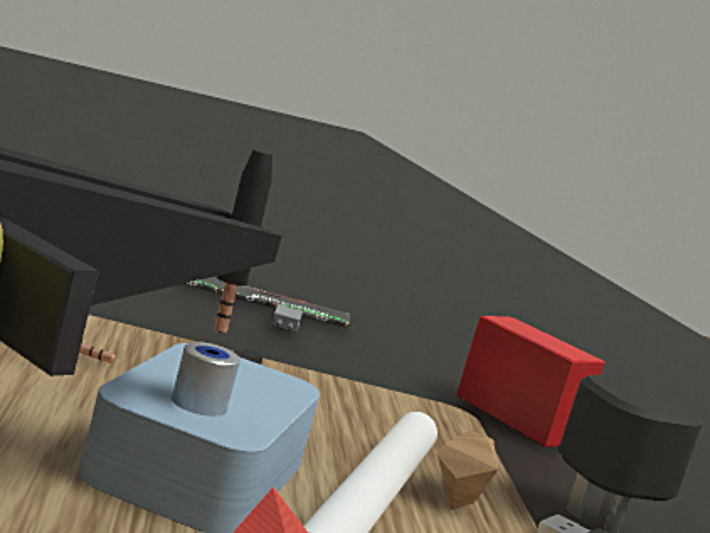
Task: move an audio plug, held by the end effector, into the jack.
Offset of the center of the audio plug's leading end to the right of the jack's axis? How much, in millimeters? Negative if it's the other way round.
+0.6
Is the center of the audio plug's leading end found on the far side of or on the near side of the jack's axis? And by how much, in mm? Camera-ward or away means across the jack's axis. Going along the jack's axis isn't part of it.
Far side, 0.1 mm
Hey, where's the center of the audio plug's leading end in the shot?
(220, 331)
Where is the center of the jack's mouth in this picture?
(212, 352)
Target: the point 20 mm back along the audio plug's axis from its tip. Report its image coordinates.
(237, 259)
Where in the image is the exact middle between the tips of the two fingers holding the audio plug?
(250, 234)
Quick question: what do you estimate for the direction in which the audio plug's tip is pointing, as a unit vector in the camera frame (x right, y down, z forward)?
[-0.22, 0.96, 0.15]
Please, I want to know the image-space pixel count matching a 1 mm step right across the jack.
3.8
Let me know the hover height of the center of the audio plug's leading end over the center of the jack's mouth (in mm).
6.0 mm
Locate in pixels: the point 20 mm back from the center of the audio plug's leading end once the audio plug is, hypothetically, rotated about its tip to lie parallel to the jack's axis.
(238, 260)
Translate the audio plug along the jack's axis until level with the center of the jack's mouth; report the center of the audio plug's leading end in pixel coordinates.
(214, 352)
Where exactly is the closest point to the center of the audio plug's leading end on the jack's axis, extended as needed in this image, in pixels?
(217, 331)
